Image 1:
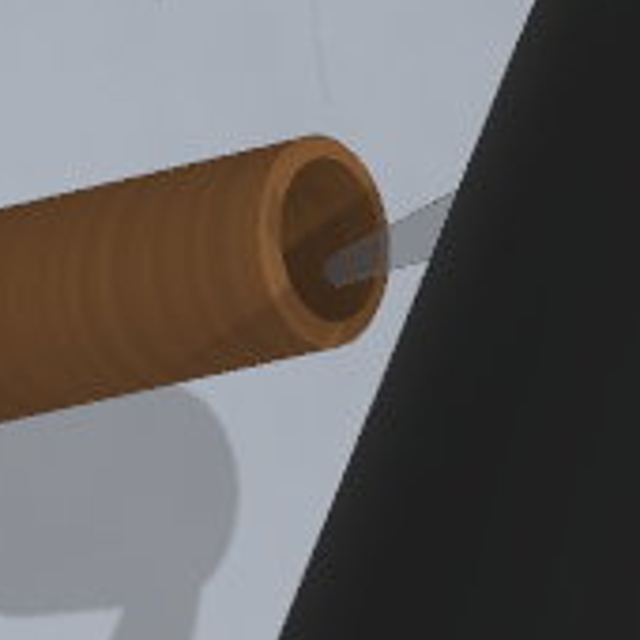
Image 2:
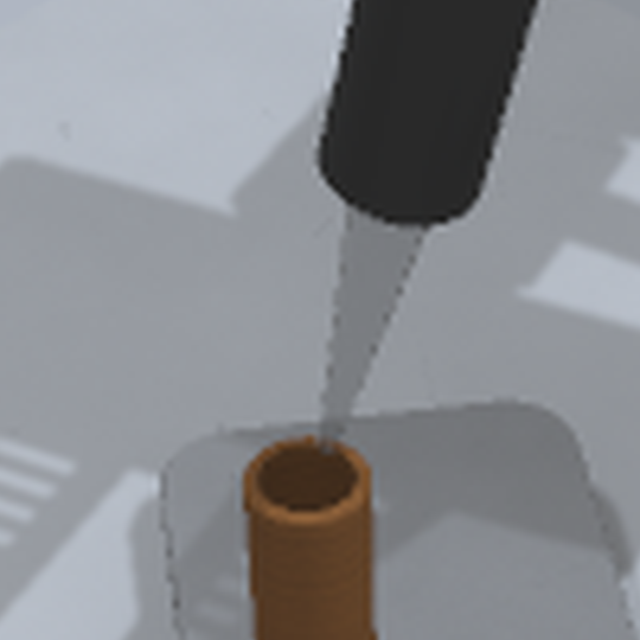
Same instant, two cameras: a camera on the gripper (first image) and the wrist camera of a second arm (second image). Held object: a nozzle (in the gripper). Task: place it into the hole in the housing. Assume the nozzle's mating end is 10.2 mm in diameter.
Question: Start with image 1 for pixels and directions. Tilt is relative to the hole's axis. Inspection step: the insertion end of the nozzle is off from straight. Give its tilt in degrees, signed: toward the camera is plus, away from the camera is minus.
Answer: -10°
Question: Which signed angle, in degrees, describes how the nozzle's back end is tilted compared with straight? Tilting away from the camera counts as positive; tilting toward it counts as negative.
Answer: -10°
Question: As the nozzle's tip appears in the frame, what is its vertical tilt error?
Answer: Tip tilted down
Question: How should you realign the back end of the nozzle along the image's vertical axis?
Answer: Tilt it down
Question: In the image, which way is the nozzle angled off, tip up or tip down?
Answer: Tip down
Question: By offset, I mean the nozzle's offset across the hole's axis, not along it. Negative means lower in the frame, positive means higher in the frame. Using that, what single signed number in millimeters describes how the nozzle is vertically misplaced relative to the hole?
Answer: -2.3 mm
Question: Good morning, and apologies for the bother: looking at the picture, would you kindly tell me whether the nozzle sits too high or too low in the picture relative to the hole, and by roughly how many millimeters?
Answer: Too low, by 2.3 mm
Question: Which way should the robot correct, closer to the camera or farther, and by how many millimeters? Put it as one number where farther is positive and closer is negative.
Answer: +3.2 mm
